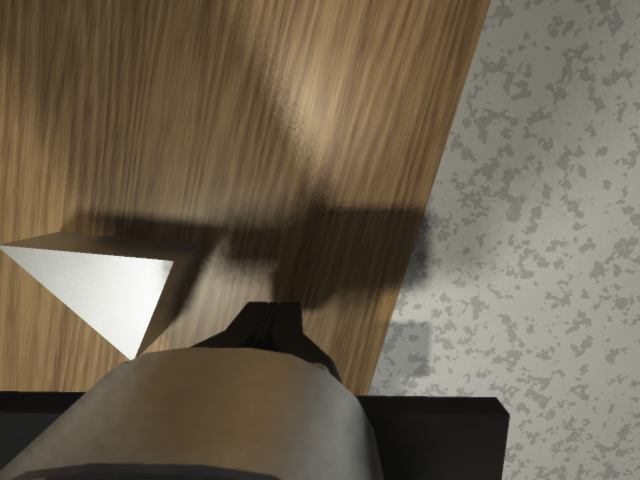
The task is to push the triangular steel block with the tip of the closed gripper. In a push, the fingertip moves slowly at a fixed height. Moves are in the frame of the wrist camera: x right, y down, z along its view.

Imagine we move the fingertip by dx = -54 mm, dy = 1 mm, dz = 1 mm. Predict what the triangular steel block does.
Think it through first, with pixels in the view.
The push goes from (274, 321) to (133, 323).
In the view, it goes mostly left.
The center of mass is at (124, 279). Projected to the push's height, it's at (119, 281).
The push's line passes below the center of mass.
Pushing left, below the center of mass, turns it clockwise.
Answer: It slides, and turns clockwise by about 35° (seen from above).

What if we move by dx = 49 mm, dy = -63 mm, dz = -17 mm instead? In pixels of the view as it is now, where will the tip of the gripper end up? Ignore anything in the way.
(416, 141)

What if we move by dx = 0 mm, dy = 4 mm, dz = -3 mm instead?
(273, 335)

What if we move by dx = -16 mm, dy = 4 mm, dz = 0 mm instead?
(232, 332)
